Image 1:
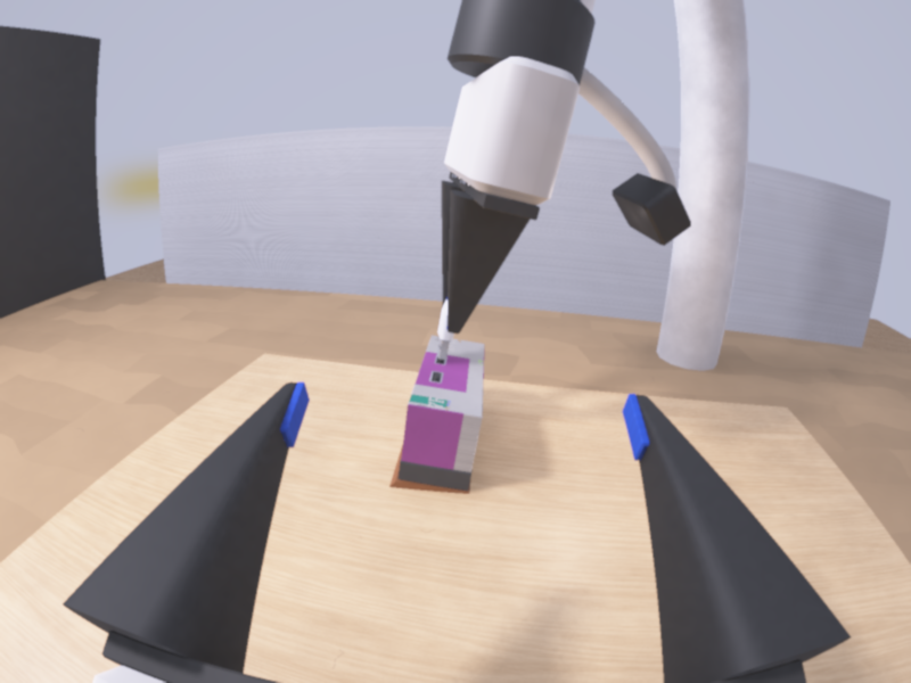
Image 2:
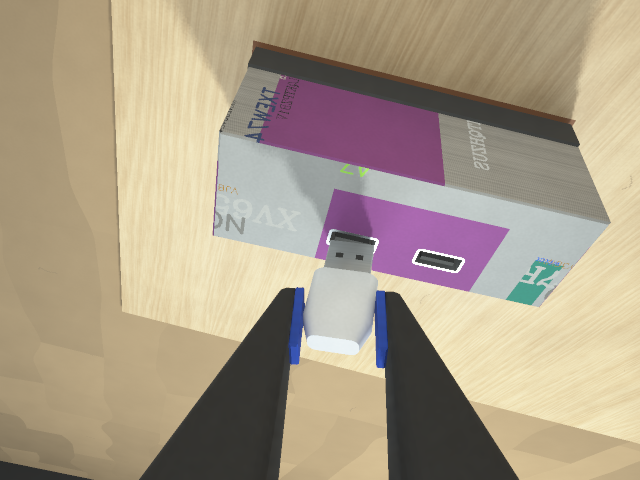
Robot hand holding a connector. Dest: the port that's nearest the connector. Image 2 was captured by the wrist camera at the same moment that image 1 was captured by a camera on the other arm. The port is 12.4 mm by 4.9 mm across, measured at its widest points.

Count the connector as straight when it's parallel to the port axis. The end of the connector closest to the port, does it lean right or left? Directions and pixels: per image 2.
It leans right.
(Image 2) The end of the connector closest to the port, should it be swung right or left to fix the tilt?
It should be swung left.
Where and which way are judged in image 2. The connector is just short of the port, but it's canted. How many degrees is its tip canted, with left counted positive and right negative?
-4°
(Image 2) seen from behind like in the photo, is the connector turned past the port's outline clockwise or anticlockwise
anticlockwise
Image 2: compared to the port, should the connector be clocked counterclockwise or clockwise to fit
clockwise
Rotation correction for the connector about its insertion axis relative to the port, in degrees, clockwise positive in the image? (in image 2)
+11
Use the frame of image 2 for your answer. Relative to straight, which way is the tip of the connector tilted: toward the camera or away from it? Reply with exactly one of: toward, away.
away
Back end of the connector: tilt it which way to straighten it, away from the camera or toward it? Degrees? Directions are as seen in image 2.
Away from the camera, 3°
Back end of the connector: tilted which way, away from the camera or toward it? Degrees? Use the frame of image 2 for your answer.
Toward the camera, 3°
